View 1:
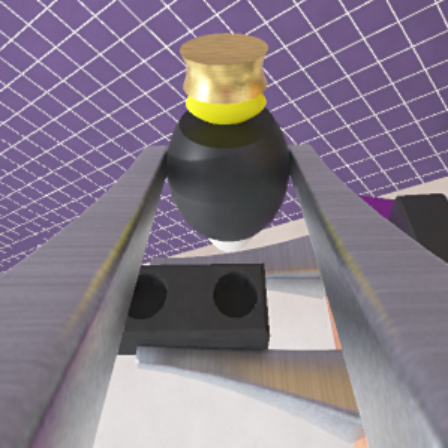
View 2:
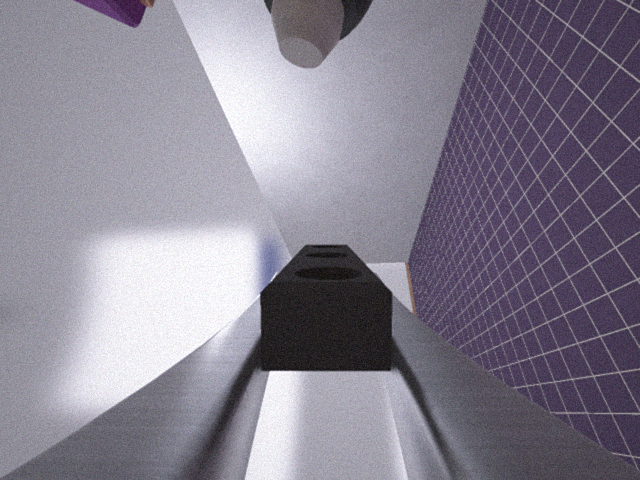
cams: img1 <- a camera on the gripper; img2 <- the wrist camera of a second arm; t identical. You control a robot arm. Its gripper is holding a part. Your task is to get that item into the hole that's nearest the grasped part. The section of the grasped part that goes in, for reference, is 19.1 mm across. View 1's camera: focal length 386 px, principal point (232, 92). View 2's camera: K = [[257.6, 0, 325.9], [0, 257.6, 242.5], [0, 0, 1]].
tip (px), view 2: (301, 54)
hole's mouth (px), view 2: (329, 272)
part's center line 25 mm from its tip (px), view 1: (228, 175)
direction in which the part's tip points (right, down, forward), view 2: [-0.20, 0.98, 0.06]
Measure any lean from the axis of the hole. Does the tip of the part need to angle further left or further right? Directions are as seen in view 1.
Further left
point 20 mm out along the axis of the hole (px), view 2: (329, 201)
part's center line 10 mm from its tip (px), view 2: (308, 16)
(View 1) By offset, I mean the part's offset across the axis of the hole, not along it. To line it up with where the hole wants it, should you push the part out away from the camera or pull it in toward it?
Push out
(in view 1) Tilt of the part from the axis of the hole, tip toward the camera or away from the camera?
toward
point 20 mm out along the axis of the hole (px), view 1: (235, 271)
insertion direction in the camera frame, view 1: [0.00, 0.77, 0.63]
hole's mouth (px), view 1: (235, 293)
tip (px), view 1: (230, 236)
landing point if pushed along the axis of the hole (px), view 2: (302, 270)
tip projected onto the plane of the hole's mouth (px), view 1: (231, 312)
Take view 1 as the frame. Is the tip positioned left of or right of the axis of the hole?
left
